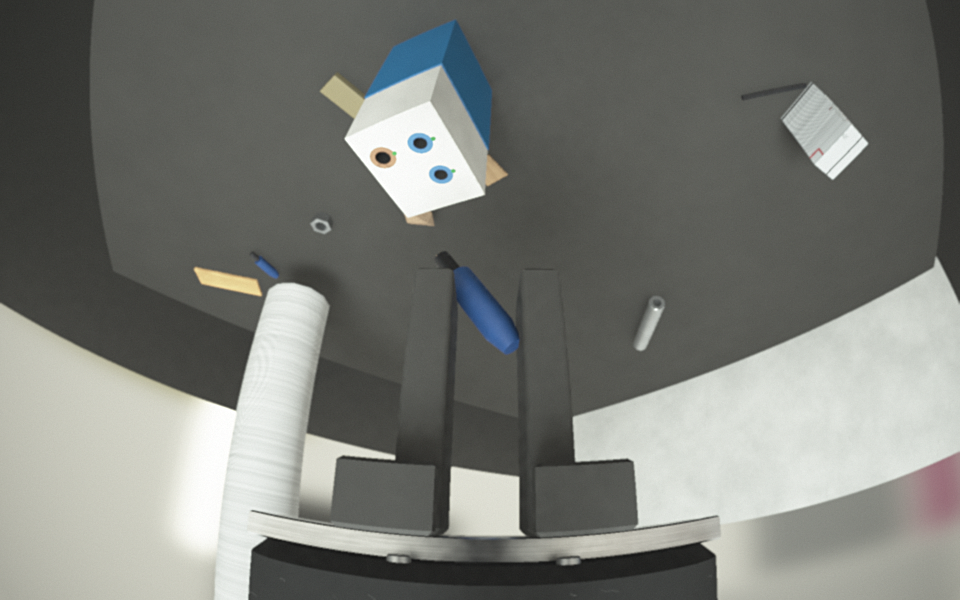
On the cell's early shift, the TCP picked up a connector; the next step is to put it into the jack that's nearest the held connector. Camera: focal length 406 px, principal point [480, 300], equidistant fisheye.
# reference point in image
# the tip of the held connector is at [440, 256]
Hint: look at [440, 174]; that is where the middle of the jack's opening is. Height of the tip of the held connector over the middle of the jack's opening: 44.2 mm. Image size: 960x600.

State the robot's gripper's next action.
Tilt the connector's rear end 35° left and 10° farther from the camera, pivoting on its tip. Shift the connector 4 mm left and 3 mm farther from the camera. Then push it straight in.
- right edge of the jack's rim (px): [447, 175]
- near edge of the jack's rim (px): [441, 169]
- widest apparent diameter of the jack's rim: 14 px
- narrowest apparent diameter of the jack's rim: 11 px
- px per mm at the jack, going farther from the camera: 1.9
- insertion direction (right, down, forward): [0.05, -0.84, 0.54]
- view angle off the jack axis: 40°
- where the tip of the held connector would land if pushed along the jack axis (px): [452, 170]
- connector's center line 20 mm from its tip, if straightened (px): [433, 308]
